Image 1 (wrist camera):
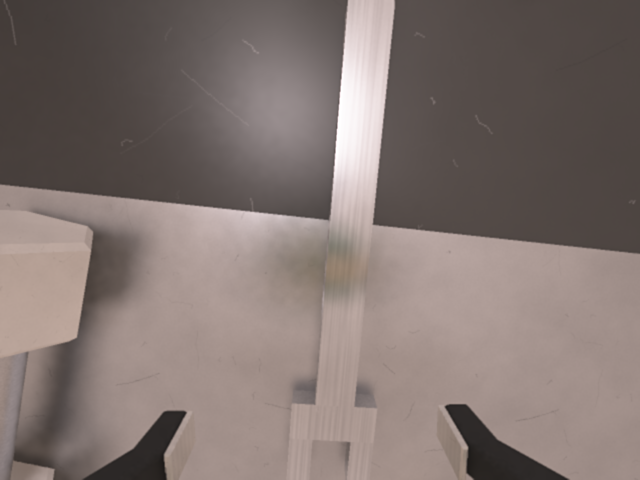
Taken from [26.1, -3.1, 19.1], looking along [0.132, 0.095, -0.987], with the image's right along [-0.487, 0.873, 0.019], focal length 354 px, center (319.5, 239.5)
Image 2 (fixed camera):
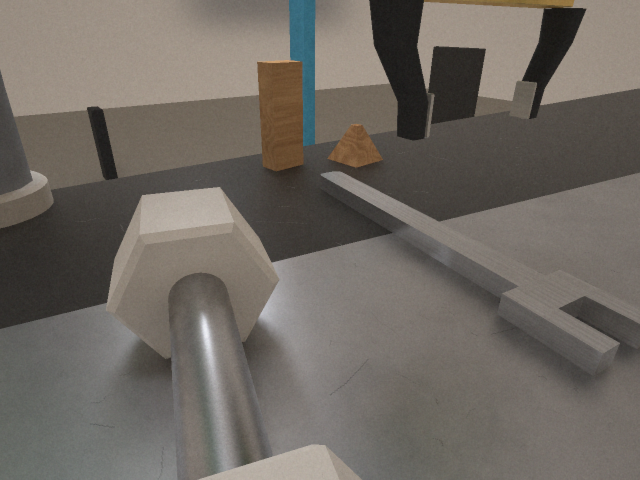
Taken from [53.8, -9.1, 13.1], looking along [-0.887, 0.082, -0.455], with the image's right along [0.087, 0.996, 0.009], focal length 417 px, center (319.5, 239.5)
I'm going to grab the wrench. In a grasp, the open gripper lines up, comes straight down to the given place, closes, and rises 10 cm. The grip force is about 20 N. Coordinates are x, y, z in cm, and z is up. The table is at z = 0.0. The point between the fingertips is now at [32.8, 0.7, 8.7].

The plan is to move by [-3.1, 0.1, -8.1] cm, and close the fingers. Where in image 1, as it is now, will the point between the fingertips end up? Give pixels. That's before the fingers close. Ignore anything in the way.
[345, 277]

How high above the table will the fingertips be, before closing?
0.5 cm

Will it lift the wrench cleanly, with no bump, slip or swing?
Yes
